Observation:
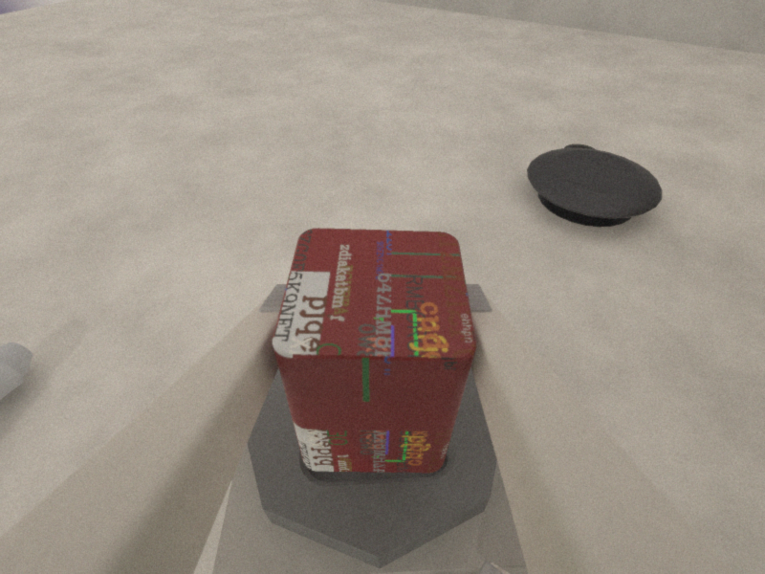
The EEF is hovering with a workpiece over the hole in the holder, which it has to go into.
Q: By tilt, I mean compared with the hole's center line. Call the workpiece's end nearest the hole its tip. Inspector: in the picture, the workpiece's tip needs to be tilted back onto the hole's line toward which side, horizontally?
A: Right

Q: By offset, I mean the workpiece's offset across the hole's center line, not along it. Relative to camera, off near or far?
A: Near

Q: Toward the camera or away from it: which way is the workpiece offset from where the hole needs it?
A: Toward

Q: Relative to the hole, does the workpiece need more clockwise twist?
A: No.

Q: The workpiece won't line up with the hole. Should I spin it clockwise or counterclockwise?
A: Spin it 3° counterclockwise.
